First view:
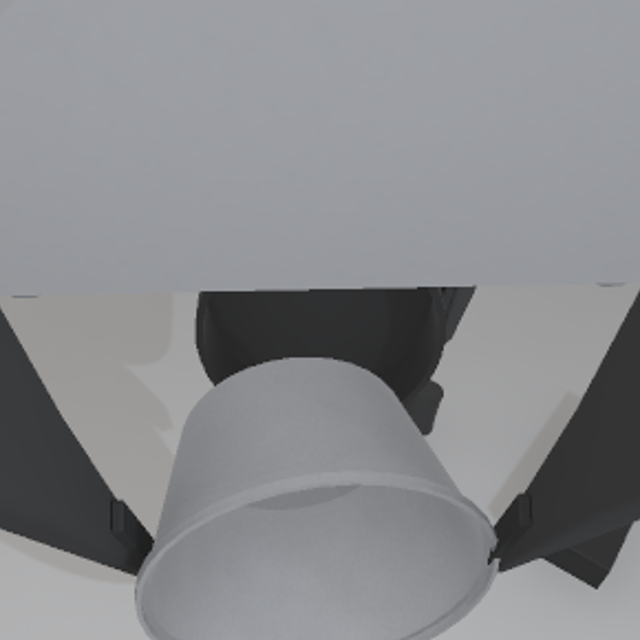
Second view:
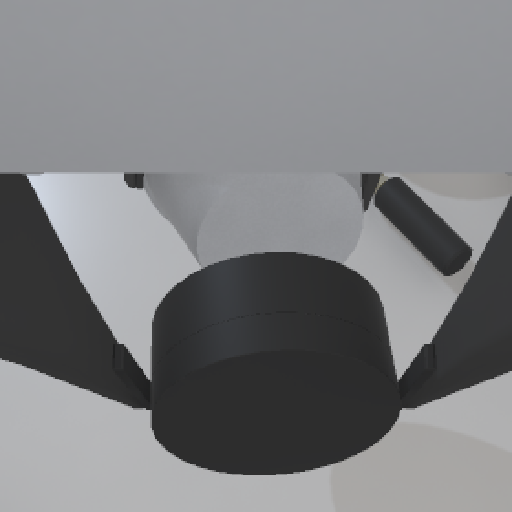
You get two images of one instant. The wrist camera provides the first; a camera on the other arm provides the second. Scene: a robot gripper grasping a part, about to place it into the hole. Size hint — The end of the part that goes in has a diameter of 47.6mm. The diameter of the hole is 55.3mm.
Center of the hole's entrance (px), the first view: x=320, y=341
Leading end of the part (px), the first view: x=293, y=441
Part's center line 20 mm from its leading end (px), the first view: x=306, y=516
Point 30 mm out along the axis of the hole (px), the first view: x=322, y=429
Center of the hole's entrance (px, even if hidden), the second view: x=268, y=332
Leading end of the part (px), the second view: x=281, y=237
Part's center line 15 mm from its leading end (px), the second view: x=269, y=202
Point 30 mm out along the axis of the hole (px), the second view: x=260, y=244
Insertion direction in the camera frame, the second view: [0.08, 0.87, -0.49]
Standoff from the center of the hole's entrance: 33.3 mm
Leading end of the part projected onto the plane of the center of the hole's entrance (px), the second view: x=292, y=334
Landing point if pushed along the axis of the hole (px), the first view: x=294, y=342
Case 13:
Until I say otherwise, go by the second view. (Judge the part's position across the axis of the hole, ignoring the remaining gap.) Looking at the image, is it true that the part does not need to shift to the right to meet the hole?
Yes
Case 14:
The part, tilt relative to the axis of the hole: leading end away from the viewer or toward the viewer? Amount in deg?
Toward, 3 degrees
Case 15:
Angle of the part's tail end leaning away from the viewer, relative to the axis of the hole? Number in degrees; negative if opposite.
3
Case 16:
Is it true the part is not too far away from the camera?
No
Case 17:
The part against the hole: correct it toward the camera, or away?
toward the camera
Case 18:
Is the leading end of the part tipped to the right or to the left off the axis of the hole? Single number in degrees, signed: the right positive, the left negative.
9
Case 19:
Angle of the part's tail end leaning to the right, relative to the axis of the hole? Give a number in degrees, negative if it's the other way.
-9
